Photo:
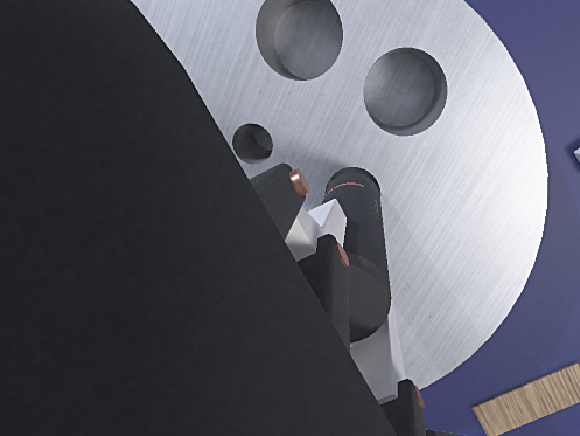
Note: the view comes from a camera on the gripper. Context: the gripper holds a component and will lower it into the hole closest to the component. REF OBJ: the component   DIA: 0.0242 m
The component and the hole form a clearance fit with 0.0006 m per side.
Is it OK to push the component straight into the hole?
Yes. It's lined up and straight, so push it straight in.
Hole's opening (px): [353, 194]
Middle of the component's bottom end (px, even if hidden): [352, 199]
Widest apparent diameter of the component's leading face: 46 px
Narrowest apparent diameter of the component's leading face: 44 px
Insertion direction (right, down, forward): [0.00, -0.35, 0.94]
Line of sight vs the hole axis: 14 degrees
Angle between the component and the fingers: 0 degrees
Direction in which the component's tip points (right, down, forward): [0.00, -0.35, 0.94]
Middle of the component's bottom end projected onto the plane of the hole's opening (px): [353, 195]
